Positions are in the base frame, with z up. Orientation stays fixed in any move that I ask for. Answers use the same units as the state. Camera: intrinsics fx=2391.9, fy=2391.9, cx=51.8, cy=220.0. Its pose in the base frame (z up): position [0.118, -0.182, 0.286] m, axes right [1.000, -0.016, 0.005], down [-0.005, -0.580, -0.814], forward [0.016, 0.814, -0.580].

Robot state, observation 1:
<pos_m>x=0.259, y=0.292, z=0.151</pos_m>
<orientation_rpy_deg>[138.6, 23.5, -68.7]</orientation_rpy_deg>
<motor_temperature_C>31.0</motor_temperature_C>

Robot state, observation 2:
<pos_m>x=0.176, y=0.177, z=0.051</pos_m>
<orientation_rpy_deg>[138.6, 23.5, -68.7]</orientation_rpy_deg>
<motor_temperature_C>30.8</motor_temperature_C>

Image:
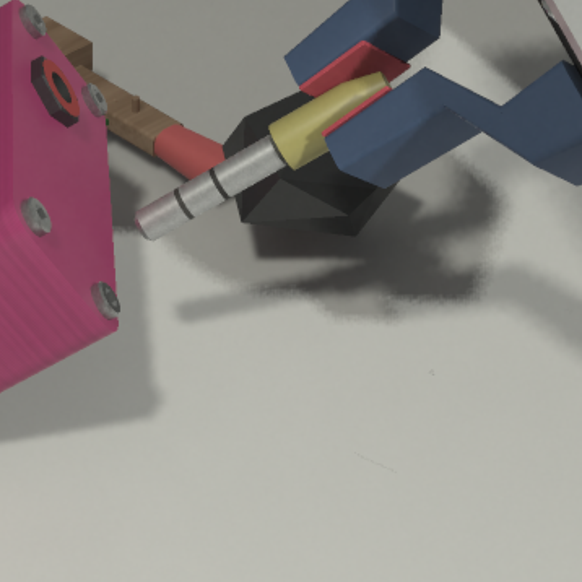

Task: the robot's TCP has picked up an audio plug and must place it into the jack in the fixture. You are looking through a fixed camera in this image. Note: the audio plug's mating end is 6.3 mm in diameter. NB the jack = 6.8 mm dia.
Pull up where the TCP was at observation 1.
x=0.259, y=0.292, z=0.151
